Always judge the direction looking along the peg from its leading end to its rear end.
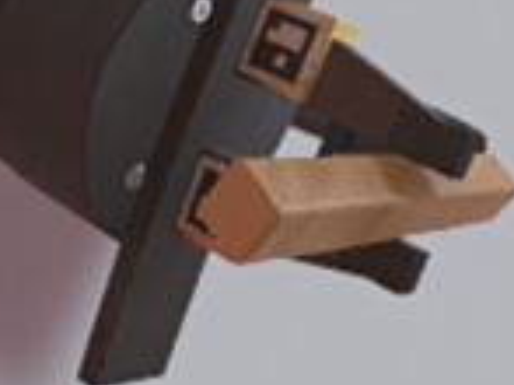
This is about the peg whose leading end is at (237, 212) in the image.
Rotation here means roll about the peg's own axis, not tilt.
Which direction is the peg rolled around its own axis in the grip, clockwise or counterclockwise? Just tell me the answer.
Clockwise
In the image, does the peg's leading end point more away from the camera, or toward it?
Toward
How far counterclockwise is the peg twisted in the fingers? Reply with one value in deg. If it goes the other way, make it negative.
-24
